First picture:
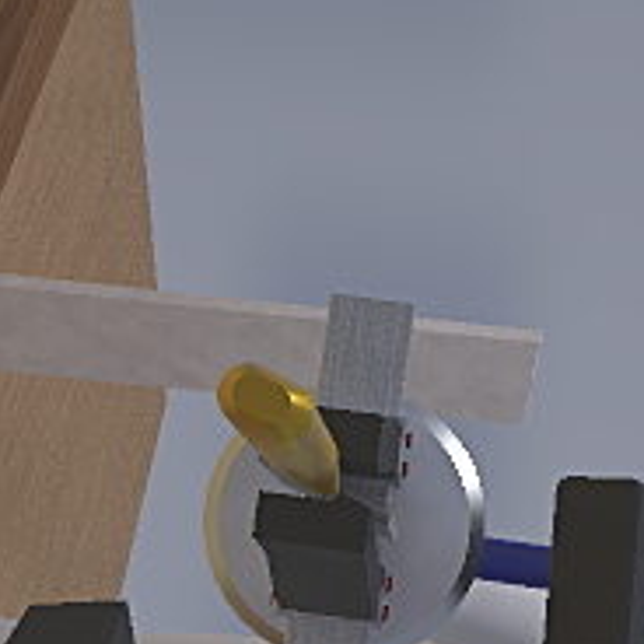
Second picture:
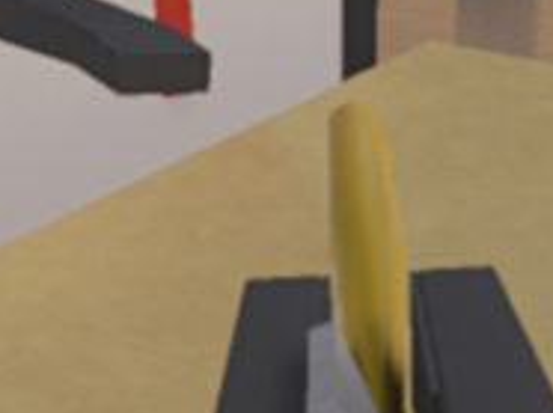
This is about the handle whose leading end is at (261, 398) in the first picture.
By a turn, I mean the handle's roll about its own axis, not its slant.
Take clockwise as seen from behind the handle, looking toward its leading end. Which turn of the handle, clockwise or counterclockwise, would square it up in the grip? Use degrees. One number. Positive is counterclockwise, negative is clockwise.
-20
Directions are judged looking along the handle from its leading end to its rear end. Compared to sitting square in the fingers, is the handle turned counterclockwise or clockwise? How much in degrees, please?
20° clockwise
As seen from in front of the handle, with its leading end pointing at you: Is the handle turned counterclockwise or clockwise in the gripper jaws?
Clockwise
